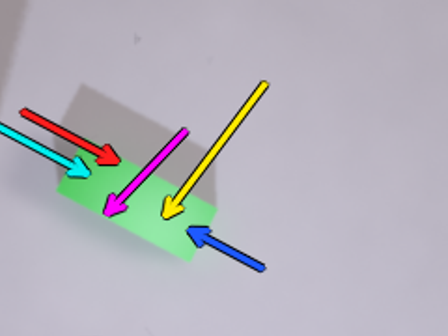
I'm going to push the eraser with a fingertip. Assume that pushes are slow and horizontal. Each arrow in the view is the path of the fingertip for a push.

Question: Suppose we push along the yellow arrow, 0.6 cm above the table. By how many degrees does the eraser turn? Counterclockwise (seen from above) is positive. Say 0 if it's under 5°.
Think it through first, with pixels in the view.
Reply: The push goes from (264, 84) to (165, 215).
In the view, it goes mostly down.
The center of mass is at (137, 200).
The push's line passes right of the center of mass.
Pushing down, right of the center of mass, turns it clockwise.
Answer: -30
